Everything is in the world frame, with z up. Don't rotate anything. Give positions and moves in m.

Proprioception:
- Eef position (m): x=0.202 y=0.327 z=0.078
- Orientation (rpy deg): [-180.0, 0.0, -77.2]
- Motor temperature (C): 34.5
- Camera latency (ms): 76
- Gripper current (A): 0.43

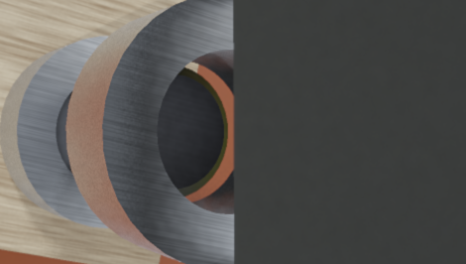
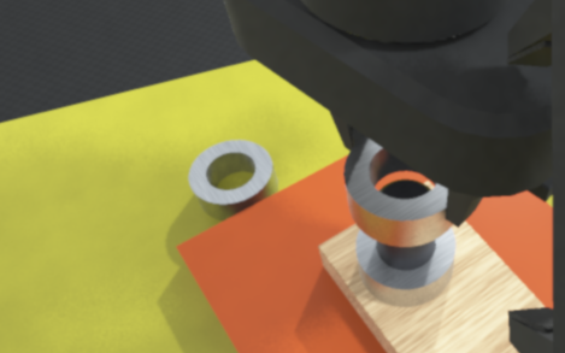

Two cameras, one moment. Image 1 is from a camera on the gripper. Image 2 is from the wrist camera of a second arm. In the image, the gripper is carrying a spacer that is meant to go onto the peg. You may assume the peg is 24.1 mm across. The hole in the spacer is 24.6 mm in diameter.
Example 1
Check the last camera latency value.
76 ms

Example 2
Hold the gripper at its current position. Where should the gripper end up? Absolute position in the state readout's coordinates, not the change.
x=0.202 y=0.327 z=0.078
